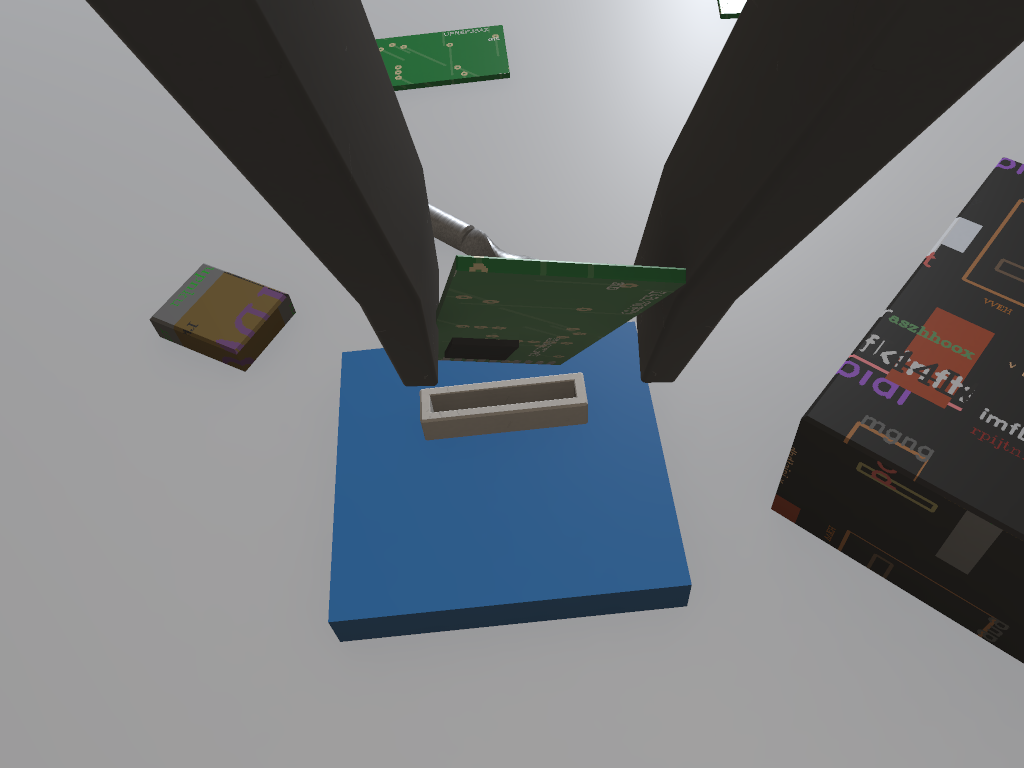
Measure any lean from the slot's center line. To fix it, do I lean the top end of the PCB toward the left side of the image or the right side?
Left side
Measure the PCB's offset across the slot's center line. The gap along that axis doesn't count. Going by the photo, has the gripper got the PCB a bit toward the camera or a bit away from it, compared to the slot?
A bit away from the camera, 1.6 mm.
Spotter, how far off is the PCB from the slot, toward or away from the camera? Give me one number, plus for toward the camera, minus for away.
-1.6 mm
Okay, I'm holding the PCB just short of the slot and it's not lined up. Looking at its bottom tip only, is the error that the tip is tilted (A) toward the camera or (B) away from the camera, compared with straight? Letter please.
B
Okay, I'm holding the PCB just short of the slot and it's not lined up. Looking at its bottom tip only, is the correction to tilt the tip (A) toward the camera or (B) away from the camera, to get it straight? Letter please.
A
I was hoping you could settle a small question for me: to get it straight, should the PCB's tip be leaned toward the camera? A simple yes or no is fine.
Yes
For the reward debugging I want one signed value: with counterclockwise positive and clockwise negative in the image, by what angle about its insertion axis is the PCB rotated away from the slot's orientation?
-4°
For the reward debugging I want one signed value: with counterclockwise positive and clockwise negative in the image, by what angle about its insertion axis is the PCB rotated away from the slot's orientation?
-4°
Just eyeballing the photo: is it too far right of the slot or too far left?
It's too far left.
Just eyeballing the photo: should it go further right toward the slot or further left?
It should go further right.
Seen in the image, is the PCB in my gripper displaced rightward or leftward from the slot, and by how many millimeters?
Leftward, 0.9 mm
